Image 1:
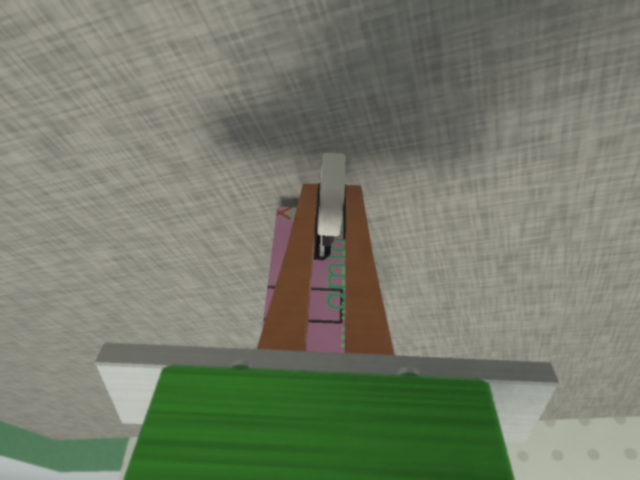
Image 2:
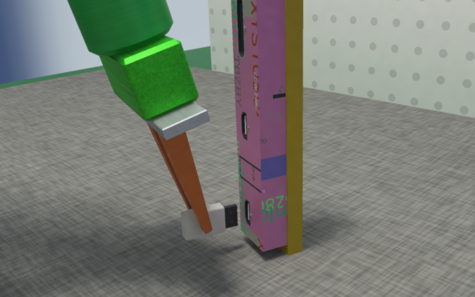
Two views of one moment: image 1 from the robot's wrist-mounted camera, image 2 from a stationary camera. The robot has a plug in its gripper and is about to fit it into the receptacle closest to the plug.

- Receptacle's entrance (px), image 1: (322, 243)
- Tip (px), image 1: (328, 232)
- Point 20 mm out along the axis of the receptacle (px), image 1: (323, 211)
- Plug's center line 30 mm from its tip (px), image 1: (332, 179)
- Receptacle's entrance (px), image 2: (247, 211)
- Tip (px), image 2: (236, 214)
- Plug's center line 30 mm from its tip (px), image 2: (190, 224)
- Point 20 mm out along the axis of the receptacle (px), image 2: (217, 219)
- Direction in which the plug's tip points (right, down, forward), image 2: [0.92, -0.17, 0.36]
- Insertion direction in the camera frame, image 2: [0.90, -0.18, 0.39]
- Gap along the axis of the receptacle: 6.7 mm
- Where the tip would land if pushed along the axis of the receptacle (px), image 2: (245, 211)
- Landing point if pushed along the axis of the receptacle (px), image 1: (327, 241)
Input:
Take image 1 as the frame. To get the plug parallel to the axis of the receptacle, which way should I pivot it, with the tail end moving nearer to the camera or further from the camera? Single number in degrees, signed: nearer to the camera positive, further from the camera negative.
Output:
0
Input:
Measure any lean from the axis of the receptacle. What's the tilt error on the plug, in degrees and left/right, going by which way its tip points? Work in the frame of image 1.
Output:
2° left
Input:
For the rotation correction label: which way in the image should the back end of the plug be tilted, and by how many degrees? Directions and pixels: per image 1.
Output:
Left, 2°
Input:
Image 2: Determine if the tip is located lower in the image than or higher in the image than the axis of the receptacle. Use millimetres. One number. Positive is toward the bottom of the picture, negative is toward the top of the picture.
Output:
-0.5
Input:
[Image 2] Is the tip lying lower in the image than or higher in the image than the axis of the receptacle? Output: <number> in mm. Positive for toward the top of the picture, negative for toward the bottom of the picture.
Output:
+0.5
